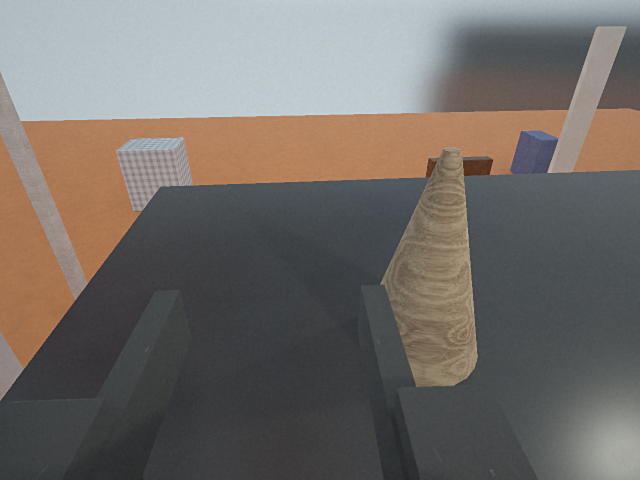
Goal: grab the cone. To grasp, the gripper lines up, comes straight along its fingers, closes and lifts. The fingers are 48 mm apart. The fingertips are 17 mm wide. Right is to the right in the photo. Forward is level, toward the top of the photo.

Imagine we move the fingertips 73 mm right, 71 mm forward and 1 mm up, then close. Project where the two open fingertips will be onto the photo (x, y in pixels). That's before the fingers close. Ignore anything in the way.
(401, 201) and (506, 199)

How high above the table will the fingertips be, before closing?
99 mm

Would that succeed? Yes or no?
No

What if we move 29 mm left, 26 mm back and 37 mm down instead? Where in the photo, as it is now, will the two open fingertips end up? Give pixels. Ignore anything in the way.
(76, 478) and (253, 470)

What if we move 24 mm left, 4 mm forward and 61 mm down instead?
(159, 426) and (287, 421)
